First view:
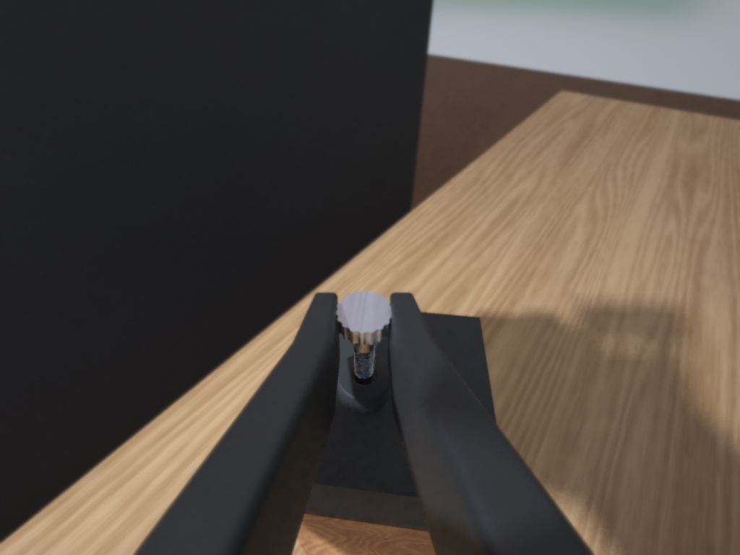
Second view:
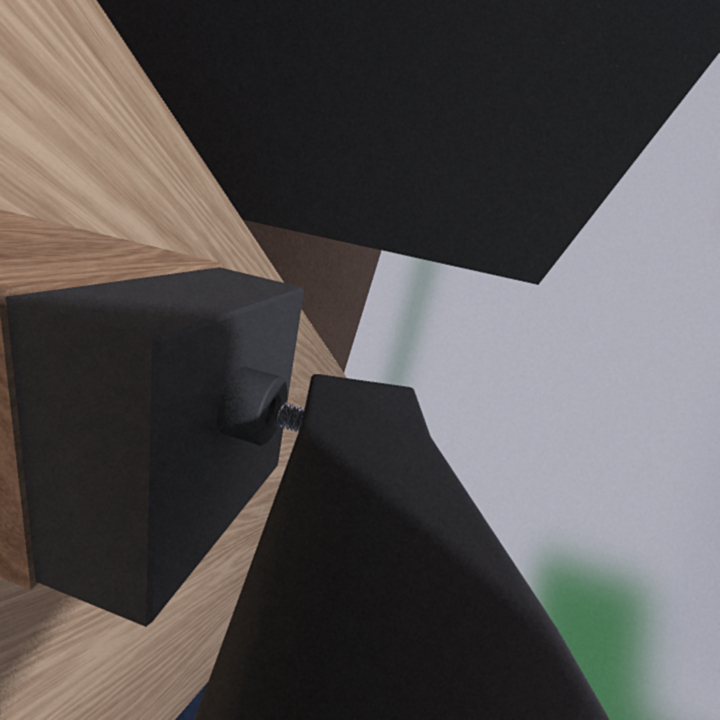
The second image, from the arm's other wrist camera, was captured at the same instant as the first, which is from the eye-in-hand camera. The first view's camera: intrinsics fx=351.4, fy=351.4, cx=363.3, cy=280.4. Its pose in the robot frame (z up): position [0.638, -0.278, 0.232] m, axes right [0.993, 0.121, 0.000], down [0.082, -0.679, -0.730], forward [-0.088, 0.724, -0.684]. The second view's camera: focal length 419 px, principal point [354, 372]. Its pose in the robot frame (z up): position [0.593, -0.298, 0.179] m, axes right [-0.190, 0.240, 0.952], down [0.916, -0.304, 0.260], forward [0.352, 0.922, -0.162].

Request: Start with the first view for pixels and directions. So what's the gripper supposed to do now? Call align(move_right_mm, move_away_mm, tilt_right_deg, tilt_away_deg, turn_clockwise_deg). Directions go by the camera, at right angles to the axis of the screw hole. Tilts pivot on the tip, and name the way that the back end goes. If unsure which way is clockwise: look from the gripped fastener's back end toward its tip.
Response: align(0.0, 0.1, 0, 0, 0)
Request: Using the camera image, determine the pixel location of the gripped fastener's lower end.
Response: [364, 370]
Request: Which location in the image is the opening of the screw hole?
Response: [364, 374]
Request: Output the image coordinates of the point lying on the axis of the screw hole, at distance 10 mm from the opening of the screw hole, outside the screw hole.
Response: [364, 351]
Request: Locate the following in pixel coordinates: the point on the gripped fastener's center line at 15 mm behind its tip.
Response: [364, 333]
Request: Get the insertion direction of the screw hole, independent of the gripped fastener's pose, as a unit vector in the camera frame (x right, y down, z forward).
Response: [0.00, 0.73, 0.68]
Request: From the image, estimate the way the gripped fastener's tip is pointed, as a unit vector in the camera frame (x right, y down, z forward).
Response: [0.00, 0.73, 0.68]
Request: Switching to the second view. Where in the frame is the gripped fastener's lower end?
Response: [281, 414]
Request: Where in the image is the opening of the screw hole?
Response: [273, 411]
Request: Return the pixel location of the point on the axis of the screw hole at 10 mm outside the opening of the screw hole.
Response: [321, 426]
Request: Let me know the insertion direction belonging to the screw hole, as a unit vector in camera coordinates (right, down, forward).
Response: [-0.95, -0.26, 0.16]
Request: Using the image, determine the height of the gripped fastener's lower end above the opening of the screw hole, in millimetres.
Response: 1.7
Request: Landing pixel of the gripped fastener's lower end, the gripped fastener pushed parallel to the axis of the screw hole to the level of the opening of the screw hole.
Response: [273, 411]
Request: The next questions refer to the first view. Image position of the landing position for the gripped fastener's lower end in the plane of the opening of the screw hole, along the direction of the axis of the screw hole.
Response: [364, 374]
